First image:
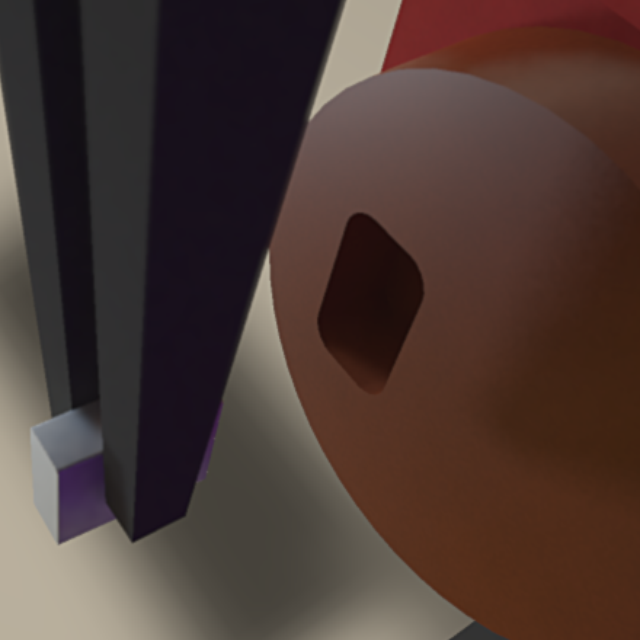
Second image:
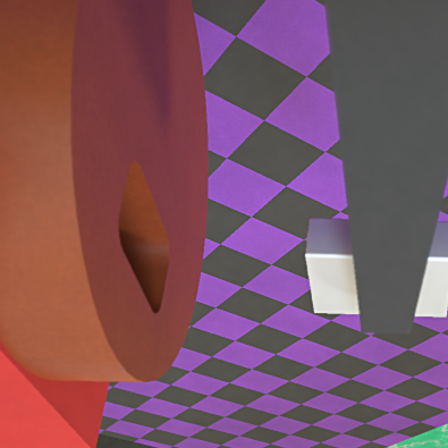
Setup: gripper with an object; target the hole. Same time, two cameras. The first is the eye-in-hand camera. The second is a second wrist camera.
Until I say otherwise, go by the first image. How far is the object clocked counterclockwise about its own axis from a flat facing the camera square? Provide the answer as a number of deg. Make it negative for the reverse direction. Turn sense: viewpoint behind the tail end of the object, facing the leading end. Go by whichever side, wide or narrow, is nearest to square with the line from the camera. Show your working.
Across its leading end, its midline runs from (185, 401) to (214, 443)
Square to the camera, that would run from (188, 396) to (210, 448)
So it's rolled about 28° counterclockwise
Answer: 28
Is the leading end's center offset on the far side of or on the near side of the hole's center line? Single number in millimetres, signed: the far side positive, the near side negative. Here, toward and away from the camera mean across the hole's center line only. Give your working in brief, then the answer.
The first image: leading end at (199, 422), hole at (365, 308)
The second image: leading end at (311, 267), hole at (146, 241)
Let g be the gap along the axis, d the offset away from the first image's camera, and s the offset downward in the first image
s ≈ 4.2 mm
In the first image it looks 24.9 mm out along the axis: 0.84 g + 0.54 d - 0.01 s = 24.9
In the second image it looks 3.9 mm across the axis (down is positive): 0.89 d - 0.47 s = 3.9
Solving: g = 25.5 mm, d = 6.6 mm
Answer: 6.6
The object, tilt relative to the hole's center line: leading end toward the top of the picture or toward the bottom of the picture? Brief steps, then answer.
Leading end at (199, 422)
20 mm back along its center line: (64, 480)
If it were straight, that would be at (66, 486)
The difference has a component of 5.8 px toward the top of the picture
At about 7.88 px/mm, that's 5.8 / 7.88 = 0.7 mm
Its tail end leans asin(0.7 / 20) = 2° that way, so its leading end points toward the bottom of the picture
Answer: Down
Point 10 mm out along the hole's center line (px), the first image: (304, 337)
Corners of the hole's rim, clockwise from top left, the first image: (354, 198), (433, 277), (376, 406), (312, 333)
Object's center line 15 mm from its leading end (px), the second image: (402, 270)
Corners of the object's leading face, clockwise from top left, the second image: (309, 216), (317, 277), (314, 314), (305, 255)
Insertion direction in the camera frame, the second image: [-1.00, -0.02, 0.01]
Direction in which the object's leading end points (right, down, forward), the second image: [-1.00, -0.03, 0.04]
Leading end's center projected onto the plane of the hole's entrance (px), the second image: (158, 264)
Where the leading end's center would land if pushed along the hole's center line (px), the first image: (354, 348)
